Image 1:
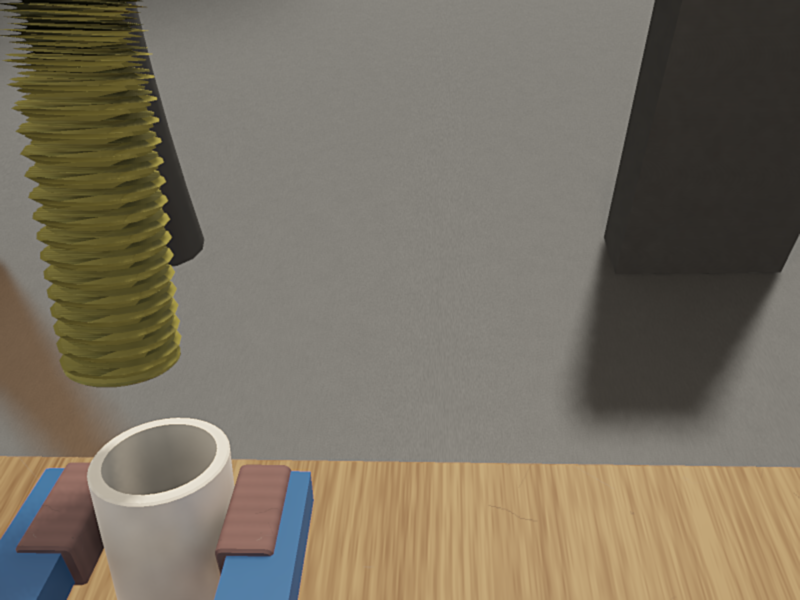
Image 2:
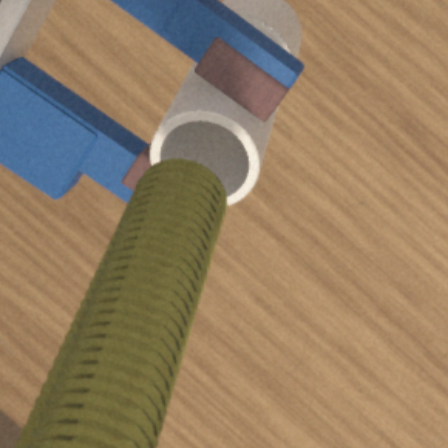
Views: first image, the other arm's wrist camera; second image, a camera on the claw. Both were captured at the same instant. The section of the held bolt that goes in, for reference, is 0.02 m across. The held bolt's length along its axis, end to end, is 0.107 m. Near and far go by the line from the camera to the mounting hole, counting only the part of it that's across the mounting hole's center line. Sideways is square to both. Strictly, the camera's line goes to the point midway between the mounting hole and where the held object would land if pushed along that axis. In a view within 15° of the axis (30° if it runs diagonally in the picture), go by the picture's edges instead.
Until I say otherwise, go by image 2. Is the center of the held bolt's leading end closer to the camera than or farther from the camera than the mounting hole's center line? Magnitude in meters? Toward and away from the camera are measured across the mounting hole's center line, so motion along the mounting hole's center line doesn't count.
closer, 0.003 m
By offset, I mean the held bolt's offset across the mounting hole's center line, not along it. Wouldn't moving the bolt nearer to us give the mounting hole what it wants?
No
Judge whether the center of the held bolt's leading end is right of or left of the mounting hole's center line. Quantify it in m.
left, 0.002 m
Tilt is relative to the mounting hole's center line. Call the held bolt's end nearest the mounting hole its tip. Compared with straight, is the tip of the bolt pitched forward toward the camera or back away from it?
The tip is pitched forward toward the camera.
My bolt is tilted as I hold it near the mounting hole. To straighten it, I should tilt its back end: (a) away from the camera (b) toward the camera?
b
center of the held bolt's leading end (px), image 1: (124, 361)
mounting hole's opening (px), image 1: (160, 456)
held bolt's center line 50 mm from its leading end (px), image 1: (81, 60)
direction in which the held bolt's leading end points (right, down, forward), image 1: [-0.05, 0.92, 0.39]
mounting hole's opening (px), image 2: (204, 161)
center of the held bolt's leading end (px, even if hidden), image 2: (182, 195)
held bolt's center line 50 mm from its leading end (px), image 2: (127, 343)
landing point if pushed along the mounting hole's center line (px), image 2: (202, 150)
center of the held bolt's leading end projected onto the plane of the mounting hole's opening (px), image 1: (144, 463)
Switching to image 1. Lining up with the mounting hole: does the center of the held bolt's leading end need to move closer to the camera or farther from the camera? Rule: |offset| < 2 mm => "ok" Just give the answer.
ok
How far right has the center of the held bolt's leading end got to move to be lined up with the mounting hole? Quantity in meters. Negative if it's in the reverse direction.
+0.003
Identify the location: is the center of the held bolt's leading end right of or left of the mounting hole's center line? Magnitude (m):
left, 0.003 m
